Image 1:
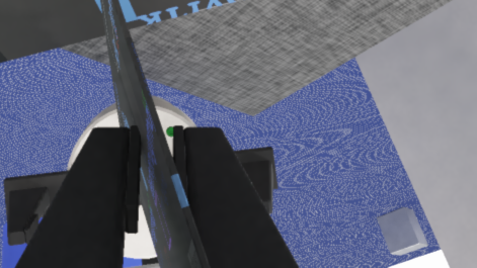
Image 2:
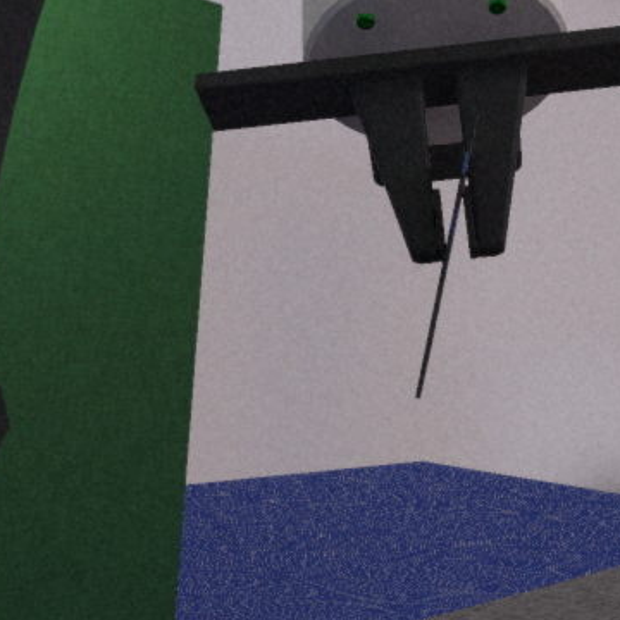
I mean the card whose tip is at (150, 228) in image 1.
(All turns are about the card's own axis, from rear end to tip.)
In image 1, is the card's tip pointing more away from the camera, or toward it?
Away
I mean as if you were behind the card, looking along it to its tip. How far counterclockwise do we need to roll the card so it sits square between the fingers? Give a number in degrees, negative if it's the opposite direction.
-18
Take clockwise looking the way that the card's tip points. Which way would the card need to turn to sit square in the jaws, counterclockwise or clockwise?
Clockwise
